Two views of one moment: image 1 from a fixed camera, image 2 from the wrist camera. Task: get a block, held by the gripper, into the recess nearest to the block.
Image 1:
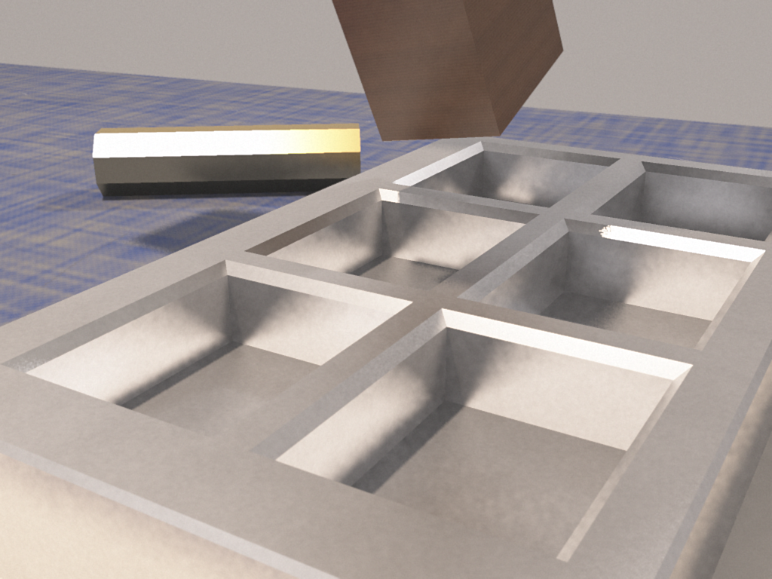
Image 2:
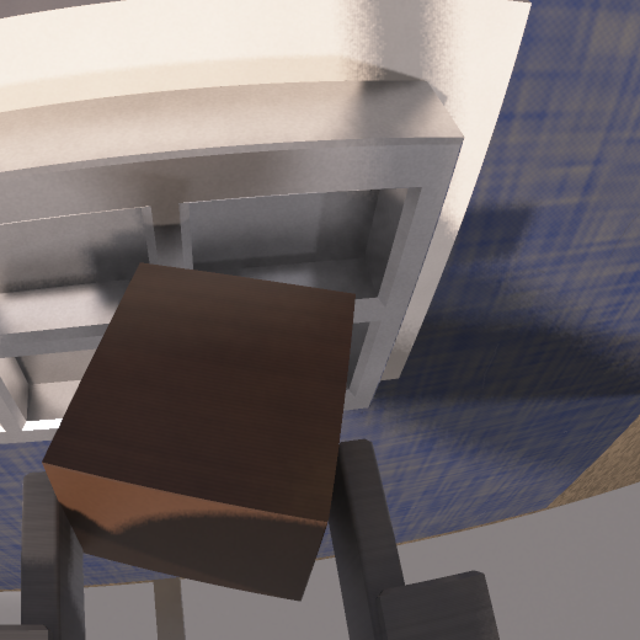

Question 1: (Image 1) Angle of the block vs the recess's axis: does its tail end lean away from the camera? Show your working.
If it were straight, the block would be seen about 80° from end-on
It's seen about 67° from end-on
Its tail end leans 80 - 67 = 13° toward the camera, so its leading end points away from the camera
Final answer: No

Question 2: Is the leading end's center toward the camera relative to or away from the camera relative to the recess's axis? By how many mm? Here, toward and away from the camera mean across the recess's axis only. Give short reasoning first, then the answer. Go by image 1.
Image 1: leading end at (474, 95), recess at (510, 170)
Image 2: leading end at (243, 335), recess at (297, 261)
Let g be the gap along the axis, d the offset away from image 1's camera, and s the offset to the right in image 1
s ≈ -9.2 mm
In image 1 it looks 16.8 mm out along the axis: 0.97 g + 0.26 d + 0.01 s = 16.8
In image 2 it looks -13.5 mm across the axis (right is positive): 0.99 d + 0.17 s = -13.5
Solving: g = 20.6 mm, d = -12.1 mm
Final answer: 12.1 mm toward

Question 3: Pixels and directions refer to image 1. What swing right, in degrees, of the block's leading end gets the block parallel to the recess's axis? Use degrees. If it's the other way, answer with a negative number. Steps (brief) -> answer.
Leading end at (474, 95)
20 mm back along its center line: (451, 14)
If it were straight, that would be at (477, 5)
The difference has a component of 25.2 px left
At about 4.54 px/mm, that's 25.2 / 4.54 = 5.6 mm
Its tail end leans asin(5.6 / 20) = 16° that way, so its leading end points right
Final answer: -16
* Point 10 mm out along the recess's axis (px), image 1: (512, 130)
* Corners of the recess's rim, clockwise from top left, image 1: (402, 182), (484, 143), (610, 159), (544, 204)
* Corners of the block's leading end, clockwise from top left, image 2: (140, 261), (355, 293), (333, 400), (153, 369)
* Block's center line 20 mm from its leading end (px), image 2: (220, 416)
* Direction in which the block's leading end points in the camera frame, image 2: [0.24, -0.69, 0.68]
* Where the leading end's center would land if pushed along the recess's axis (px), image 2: (230, 257)
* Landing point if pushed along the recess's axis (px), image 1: (472, 182)

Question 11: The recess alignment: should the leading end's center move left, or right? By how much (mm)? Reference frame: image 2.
14.0 mm right

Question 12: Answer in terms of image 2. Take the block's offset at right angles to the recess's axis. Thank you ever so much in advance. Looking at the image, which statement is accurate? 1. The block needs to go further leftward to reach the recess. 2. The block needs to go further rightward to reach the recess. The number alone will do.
2
